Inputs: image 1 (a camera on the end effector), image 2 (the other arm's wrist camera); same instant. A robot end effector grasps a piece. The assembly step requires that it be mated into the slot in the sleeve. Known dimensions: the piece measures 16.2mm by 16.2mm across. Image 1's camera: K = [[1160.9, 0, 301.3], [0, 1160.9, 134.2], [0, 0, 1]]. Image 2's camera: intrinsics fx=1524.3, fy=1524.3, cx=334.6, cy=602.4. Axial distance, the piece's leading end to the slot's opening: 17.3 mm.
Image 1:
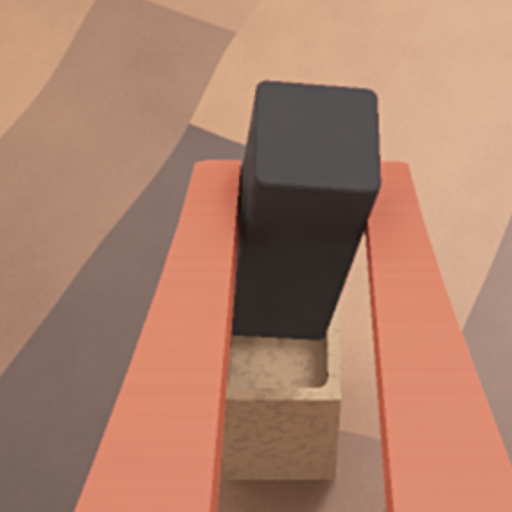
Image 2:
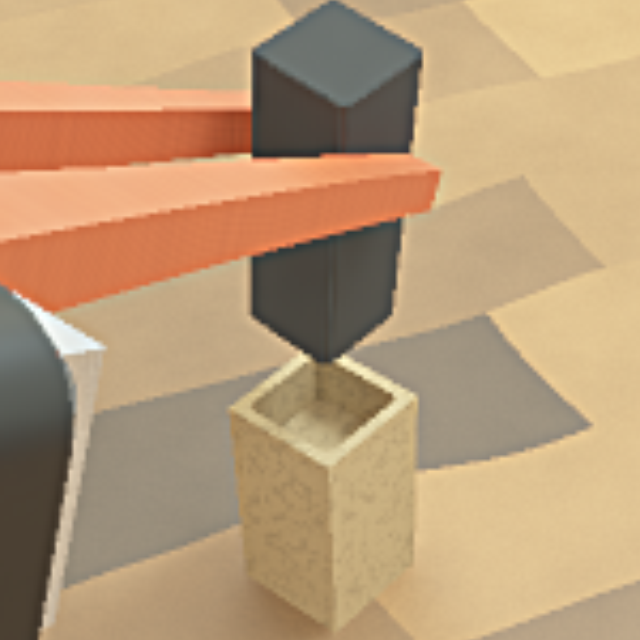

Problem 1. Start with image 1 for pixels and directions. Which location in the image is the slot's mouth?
(277, 341)
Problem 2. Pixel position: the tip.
(276, 292)
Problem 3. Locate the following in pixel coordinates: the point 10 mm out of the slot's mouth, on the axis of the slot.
(276, 315)
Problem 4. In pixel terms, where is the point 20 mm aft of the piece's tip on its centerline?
(291, 232)
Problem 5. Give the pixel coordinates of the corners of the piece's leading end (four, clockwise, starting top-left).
(227, 244), (325, 250), (326, 341), (224, 336)
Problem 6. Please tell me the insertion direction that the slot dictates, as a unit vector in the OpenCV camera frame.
[0.00, 0.58, 0.82]
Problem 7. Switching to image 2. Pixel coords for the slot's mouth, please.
(323, 402)
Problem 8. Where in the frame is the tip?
(321, 314)
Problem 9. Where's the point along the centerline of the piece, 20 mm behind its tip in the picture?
(328, 211)
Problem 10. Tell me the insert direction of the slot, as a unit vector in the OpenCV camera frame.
[0.03, 0.65, 0.76]
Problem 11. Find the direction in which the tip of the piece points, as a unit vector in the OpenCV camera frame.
[-0.05, 0.56, 0.82]
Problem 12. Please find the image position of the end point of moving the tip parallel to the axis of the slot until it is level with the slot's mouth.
(325, 400)
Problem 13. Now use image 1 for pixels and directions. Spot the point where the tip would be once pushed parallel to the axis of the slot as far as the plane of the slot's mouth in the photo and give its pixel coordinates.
(278, 338)
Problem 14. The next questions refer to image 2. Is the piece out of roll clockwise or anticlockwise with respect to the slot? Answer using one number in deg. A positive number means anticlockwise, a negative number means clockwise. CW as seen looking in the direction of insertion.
0
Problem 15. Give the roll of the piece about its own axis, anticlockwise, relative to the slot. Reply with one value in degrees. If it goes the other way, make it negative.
0
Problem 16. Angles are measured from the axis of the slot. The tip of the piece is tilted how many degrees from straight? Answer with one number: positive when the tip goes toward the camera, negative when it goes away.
-6°
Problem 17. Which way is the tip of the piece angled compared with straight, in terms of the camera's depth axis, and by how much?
Away from the camera, 6°
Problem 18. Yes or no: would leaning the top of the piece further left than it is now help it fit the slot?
yes
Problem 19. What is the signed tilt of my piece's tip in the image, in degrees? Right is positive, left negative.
-4°
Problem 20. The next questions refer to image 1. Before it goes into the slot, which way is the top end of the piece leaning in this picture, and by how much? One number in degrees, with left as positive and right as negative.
-8°
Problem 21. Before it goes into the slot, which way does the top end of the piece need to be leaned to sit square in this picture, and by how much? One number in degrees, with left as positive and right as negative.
8°
